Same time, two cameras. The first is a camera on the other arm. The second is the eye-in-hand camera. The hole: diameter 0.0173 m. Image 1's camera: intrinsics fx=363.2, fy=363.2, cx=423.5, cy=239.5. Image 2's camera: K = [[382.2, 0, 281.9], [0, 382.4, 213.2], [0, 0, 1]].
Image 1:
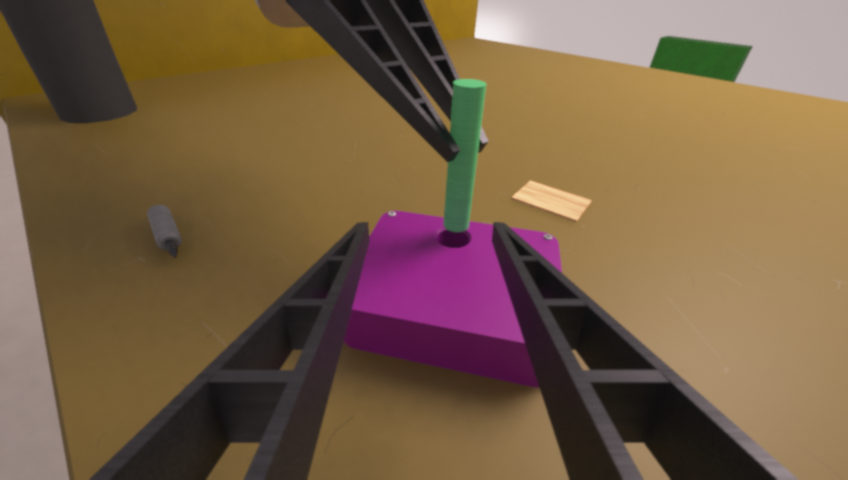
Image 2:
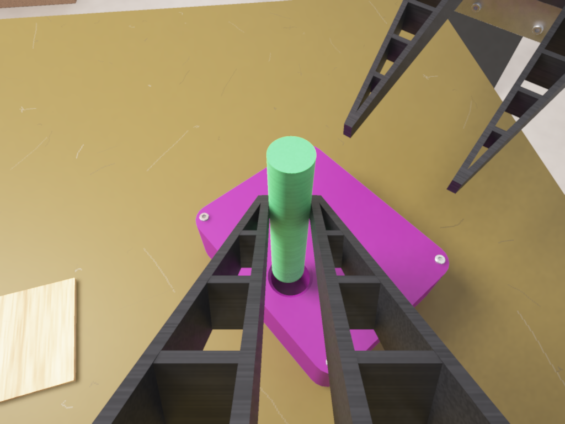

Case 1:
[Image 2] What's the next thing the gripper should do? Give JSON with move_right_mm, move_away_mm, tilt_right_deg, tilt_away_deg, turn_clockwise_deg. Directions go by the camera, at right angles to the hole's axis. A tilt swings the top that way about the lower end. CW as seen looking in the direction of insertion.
{"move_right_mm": 1.1, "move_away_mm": -0.1, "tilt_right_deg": 0, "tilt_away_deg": 0, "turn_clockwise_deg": 0}
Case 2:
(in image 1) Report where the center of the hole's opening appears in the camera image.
[453, 236]
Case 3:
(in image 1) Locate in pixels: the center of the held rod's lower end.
[456, 224]
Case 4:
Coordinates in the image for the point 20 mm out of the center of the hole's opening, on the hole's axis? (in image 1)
[456, 204]
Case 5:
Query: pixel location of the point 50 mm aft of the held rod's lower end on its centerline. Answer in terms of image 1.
[465, 131]
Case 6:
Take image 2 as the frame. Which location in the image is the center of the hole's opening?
[290, 275]
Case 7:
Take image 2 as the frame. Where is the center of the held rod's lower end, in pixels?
[288, 267]
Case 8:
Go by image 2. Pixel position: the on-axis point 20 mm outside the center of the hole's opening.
[291, 254]
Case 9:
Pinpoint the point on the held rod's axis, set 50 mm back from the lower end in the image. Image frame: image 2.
[290, 197]
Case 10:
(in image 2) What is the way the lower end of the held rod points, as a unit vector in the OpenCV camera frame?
[0.00, 0.56, 0.83]
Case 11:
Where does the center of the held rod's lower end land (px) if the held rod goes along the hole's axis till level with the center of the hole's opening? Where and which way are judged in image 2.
[287, 275]
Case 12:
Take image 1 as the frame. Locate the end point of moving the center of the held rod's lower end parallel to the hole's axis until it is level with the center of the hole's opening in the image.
[454, 236]
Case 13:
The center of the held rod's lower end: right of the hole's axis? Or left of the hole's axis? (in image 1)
Right
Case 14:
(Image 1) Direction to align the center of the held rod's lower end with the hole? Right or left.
Left
